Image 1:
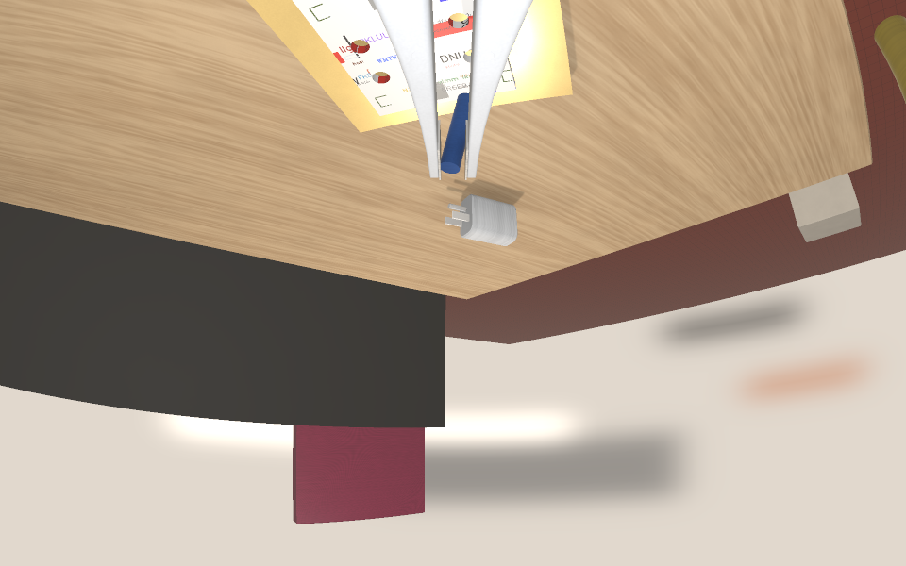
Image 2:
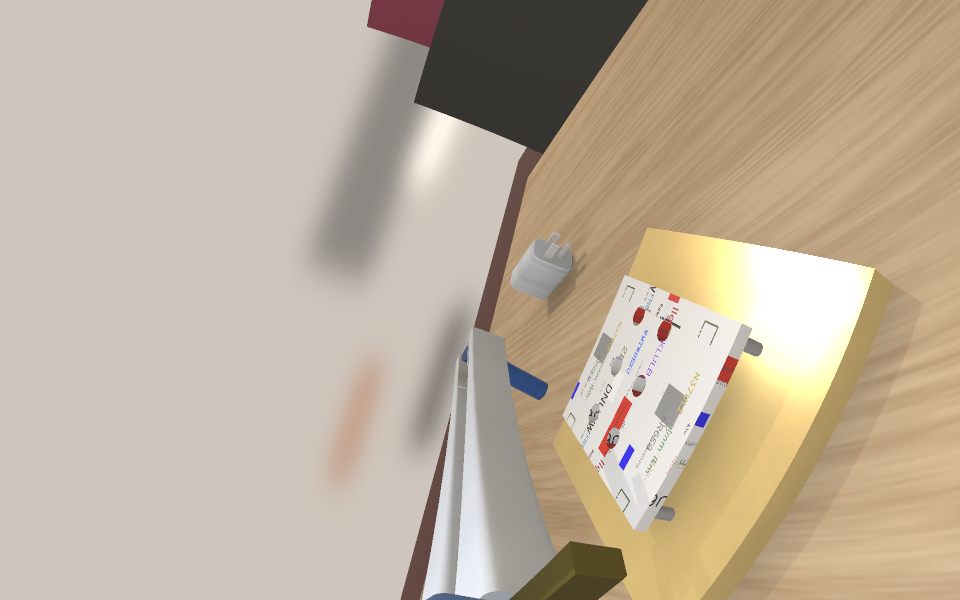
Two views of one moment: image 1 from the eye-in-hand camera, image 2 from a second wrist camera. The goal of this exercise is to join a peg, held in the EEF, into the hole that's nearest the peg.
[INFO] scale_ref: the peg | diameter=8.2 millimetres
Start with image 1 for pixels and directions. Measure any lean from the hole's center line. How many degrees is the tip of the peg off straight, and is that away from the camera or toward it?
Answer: 2°, away from the camera

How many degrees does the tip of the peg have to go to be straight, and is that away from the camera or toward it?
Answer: 2°, toward the camera

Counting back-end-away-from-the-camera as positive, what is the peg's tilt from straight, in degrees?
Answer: -2 degrees

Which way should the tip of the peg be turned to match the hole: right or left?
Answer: Left

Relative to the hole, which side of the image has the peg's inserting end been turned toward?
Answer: Right

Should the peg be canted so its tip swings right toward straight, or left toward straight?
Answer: Left

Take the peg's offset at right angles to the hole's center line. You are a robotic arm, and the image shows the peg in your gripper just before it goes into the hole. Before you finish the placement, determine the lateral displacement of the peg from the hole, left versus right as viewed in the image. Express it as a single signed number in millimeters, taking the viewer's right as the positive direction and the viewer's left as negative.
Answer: -3.4 mm

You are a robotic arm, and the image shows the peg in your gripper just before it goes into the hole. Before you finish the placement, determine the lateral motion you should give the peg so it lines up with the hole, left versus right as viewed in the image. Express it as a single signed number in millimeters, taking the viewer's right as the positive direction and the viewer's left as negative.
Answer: +3.4 mm
